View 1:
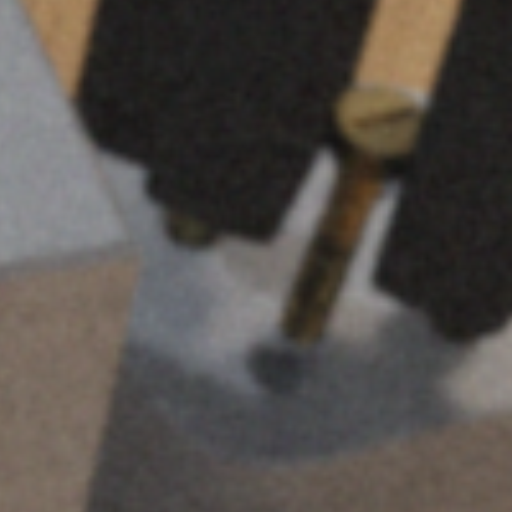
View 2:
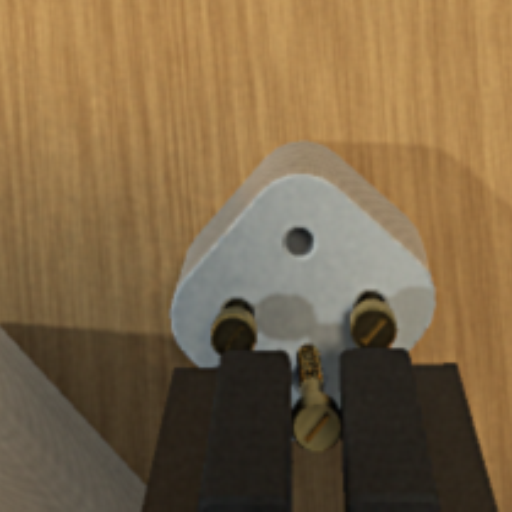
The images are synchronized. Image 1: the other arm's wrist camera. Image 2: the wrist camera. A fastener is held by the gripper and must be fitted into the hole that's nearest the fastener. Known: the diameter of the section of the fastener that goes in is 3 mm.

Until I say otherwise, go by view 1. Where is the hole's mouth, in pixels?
(282, 365)
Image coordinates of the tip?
(300, 328)
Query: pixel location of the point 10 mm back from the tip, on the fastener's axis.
(344, 218)
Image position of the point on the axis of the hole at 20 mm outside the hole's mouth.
(350, 131)
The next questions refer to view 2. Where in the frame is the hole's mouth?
(308, 378)
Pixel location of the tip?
(307, 354)
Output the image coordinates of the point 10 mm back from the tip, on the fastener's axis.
(312, 391)
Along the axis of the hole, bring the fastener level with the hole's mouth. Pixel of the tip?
(307, 353)
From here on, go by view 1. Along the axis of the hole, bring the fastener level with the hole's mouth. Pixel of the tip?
(300, 331)
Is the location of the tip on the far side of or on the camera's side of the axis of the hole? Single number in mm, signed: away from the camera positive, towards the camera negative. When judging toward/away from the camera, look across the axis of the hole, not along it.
3.0
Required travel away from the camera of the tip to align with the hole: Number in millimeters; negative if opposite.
-3.0
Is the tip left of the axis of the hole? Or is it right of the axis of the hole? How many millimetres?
0.4 mm right
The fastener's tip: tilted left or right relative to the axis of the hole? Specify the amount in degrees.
4° left
